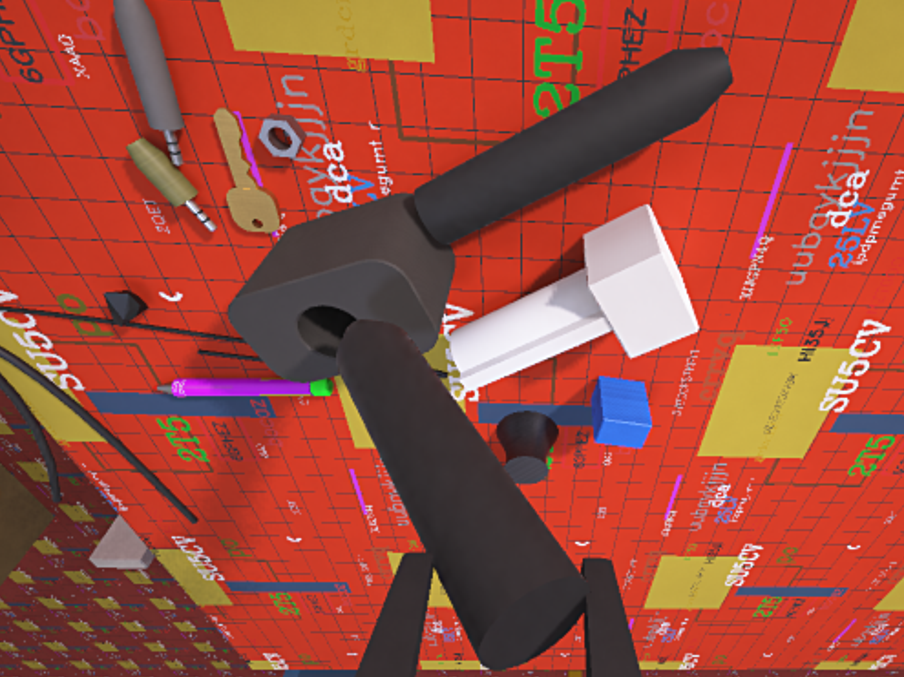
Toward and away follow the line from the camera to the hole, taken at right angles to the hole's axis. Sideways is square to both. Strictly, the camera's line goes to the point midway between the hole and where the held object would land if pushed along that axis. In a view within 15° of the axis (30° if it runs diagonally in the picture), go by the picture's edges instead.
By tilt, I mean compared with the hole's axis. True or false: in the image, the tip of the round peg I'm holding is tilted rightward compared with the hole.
False
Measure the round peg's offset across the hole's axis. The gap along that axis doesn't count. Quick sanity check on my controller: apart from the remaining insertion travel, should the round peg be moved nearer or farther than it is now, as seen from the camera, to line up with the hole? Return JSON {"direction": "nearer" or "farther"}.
{"direction": "farther"}
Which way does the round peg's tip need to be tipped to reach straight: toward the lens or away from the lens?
Toward the lens, by 21°.
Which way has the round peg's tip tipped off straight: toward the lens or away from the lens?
Away from the lens, by 21°.
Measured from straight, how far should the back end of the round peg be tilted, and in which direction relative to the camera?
21°, away from the camera
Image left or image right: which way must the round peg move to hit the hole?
Image left
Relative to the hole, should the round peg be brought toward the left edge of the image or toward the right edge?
It should be brought toward the left edge.
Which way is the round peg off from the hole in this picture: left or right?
right
